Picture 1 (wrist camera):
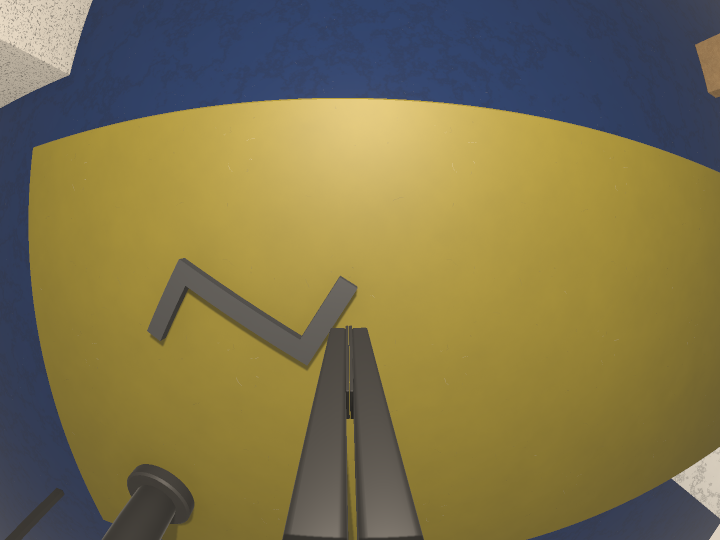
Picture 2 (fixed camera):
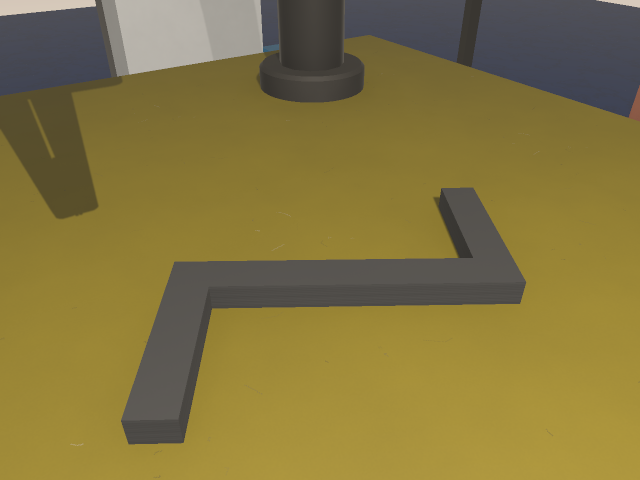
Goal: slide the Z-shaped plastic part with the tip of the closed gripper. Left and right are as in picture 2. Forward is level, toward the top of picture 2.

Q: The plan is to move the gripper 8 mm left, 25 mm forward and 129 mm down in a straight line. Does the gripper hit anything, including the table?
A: No.
